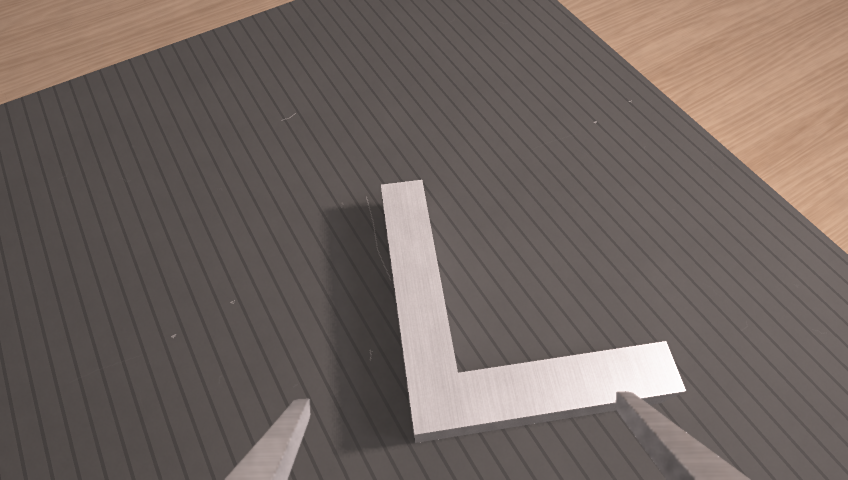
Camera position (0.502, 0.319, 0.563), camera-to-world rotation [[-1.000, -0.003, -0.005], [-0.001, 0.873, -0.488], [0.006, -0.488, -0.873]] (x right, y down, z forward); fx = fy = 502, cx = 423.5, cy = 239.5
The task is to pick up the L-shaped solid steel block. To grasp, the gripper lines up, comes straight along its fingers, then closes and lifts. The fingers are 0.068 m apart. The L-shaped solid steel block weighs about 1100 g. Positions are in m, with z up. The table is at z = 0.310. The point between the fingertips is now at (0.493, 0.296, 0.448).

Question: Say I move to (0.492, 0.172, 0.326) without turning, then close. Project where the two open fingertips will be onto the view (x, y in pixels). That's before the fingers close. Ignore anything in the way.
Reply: (378, 218) and (501, 216)

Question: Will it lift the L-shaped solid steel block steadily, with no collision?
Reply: No

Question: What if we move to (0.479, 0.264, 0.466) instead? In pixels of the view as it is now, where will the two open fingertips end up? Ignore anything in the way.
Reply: (372, 242) and (676, 236)

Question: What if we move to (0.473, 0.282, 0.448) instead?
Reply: (401, 345) and (688, 339)

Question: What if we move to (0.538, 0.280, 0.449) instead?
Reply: (125, 337) and (416, 331)

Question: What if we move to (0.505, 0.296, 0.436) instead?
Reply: (269, 416) and (550, 409)

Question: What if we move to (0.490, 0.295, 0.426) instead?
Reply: (337, 421) and (597, 415)

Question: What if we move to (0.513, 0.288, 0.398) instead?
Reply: (280, 411) and (495, 406)
